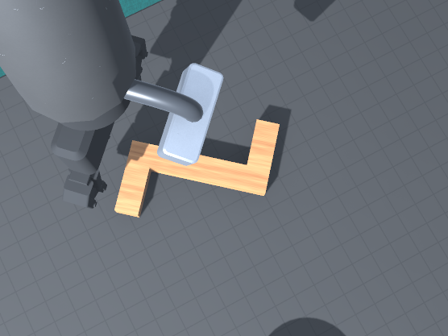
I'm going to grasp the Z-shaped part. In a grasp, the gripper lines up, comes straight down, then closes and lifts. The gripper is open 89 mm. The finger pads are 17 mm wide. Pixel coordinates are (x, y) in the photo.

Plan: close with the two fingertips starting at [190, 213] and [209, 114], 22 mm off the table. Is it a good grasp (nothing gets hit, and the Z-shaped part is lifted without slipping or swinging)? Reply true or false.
false
